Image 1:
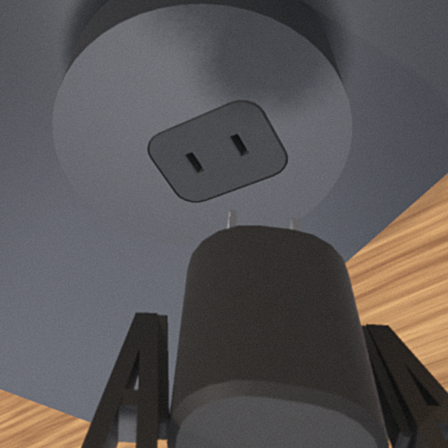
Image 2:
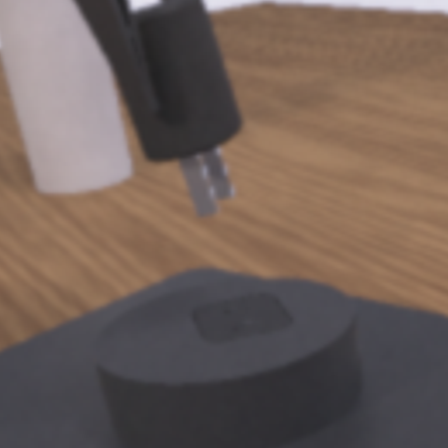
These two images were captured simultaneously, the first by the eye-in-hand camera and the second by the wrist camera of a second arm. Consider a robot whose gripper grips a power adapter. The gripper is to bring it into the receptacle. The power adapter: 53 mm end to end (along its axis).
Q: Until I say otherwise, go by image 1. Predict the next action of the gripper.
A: Tilt the power adapter's tail end 8 deg away from the camera, pivoting on its tip. Roll it 32 deg counterclockwise, as seen from its tail end. Shift the power adapter 9.5 mm left and 3.6 mm away from the camera. Then guide it straight in.
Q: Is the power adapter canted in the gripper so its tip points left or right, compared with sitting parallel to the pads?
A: Right
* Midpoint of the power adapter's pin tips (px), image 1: (261, 225)
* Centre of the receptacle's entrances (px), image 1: (217, 154)
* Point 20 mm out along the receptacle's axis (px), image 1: (217, 207)
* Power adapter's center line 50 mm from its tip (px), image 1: (272, 438)
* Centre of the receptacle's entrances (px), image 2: (240, 316)
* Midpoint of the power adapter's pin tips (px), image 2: (217, 206)
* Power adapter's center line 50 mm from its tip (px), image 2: (153, 21)
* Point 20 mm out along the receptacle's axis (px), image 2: (228, 250)
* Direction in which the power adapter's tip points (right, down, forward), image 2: [0.26, 0.83, 0.49]
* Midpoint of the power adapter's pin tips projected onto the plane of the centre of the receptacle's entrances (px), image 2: (235, 305)
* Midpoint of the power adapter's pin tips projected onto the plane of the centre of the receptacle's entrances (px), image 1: (254, 141)
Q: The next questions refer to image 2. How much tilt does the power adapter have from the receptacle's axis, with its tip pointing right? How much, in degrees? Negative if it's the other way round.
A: 9
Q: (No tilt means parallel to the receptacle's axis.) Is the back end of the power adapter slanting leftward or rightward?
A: It slants leftward.
